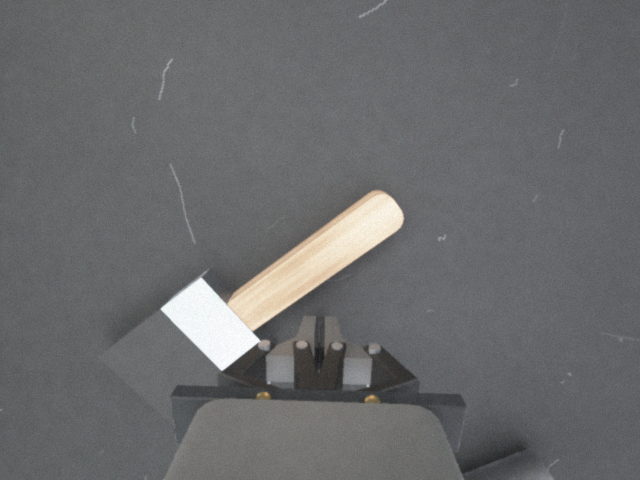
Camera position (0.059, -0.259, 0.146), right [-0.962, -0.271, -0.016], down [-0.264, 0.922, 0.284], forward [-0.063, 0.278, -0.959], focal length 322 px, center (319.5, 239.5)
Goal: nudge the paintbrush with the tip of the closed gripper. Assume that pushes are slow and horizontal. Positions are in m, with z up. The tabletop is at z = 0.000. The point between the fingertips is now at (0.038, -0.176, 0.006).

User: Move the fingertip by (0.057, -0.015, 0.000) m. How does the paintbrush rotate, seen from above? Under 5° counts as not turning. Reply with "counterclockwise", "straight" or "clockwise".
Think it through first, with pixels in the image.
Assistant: The push goes from (319, 327) to (211, 269).
In the image, it goes mostly left.
The center of mass is at (231, 319).
The push's line passes above the center of mass.
Pushing left, above the center of mass, turns it counterclockwise.
Answer: counterclockwise
